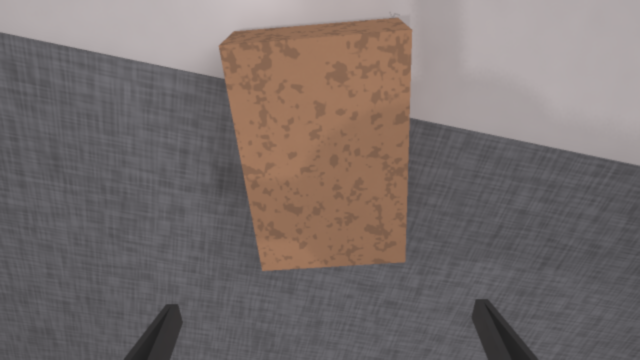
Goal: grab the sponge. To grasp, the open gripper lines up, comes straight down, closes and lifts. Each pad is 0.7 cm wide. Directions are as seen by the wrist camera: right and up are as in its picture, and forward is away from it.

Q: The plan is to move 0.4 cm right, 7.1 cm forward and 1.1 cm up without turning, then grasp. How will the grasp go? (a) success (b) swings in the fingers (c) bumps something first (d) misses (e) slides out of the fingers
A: a
